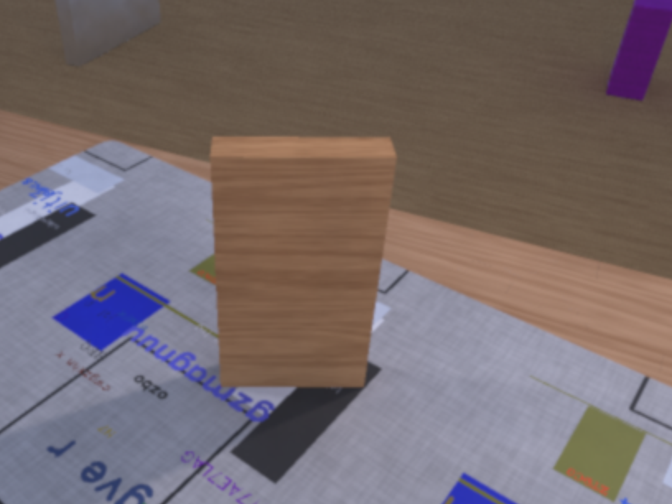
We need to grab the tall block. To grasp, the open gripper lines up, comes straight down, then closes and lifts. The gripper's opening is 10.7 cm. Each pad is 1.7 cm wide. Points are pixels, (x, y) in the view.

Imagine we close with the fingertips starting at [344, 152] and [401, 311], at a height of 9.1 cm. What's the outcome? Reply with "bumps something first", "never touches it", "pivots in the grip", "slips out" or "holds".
holds
